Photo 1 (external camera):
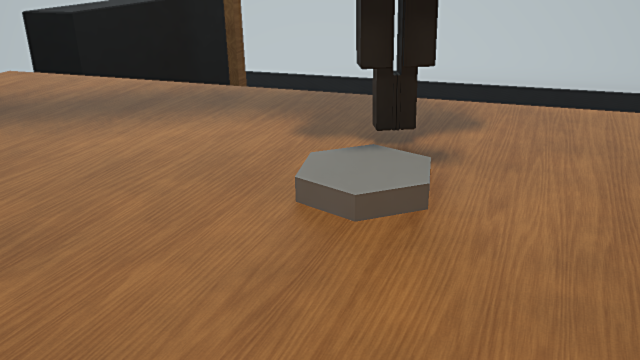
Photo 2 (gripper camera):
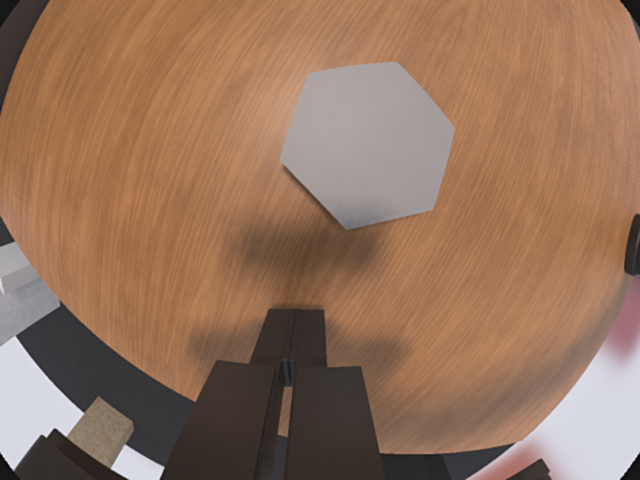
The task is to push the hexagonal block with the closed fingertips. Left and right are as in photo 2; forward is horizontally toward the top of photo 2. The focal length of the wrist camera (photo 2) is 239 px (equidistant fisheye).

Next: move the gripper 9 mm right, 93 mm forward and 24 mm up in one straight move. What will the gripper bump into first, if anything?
Nothing
